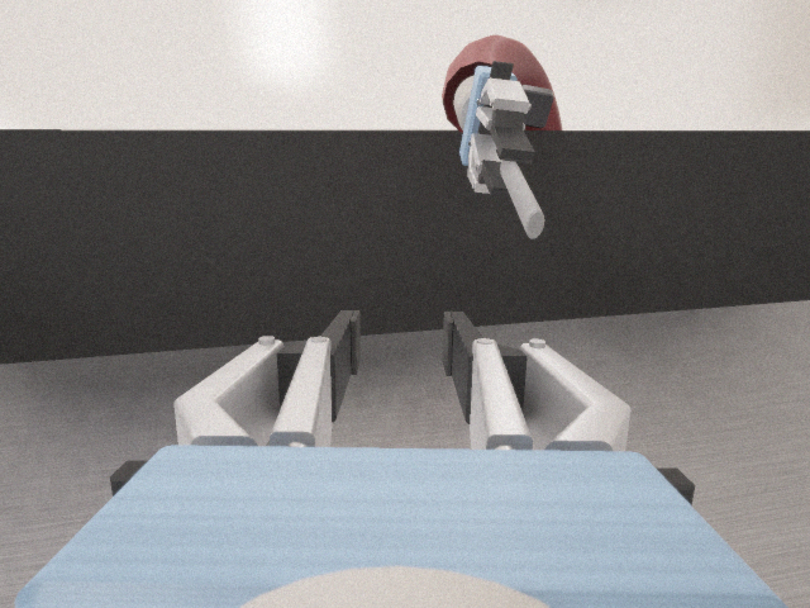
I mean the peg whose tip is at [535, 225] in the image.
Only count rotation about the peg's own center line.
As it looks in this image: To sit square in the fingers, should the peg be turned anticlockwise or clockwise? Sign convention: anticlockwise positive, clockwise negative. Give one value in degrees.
-8
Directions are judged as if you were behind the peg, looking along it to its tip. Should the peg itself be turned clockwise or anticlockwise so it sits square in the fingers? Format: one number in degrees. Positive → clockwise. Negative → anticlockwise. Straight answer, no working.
-8
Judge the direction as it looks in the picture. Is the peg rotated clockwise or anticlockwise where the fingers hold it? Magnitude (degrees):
8 degrees anticlockwise
